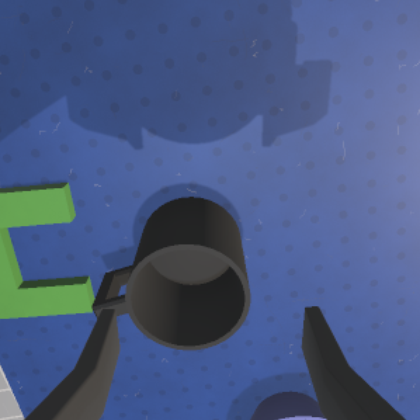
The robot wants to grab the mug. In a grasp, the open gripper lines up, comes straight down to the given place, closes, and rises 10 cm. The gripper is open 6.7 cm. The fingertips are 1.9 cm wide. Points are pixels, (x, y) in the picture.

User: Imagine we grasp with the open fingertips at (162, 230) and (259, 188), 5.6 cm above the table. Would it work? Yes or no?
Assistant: No
